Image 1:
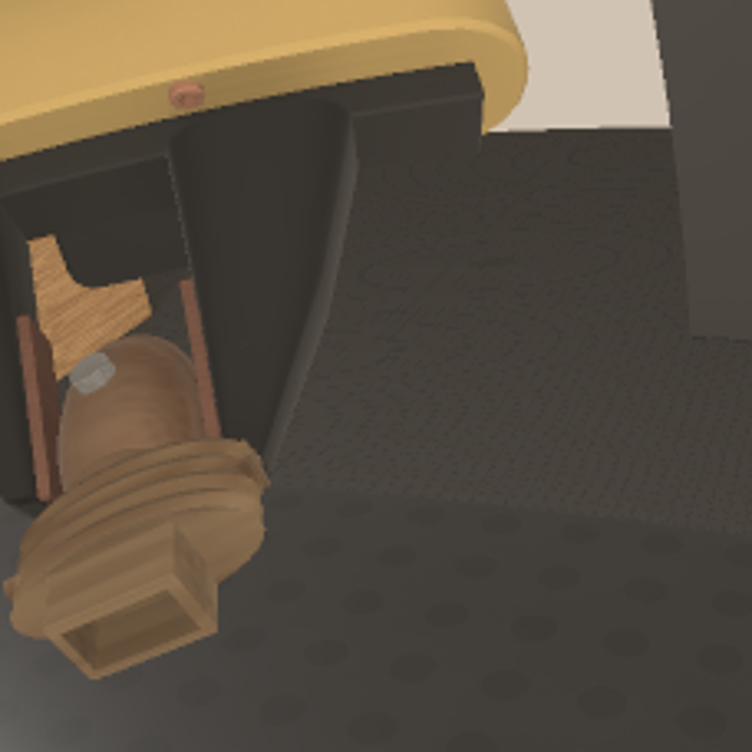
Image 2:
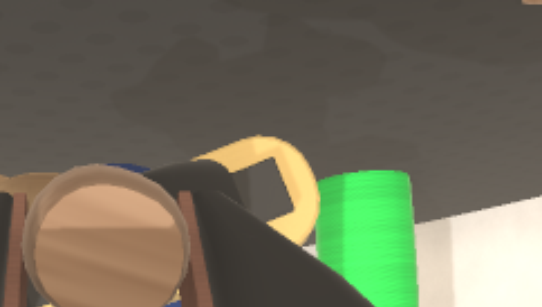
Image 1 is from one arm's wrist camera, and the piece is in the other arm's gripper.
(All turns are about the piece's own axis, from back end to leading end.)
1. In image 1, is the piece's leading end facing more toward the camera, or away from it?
toward
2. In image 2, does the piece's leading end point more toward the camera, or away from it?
away
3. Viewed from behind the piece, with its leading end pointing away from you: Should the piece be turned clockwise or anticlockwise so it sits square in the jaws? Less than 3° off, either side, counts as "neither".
anticlockwise
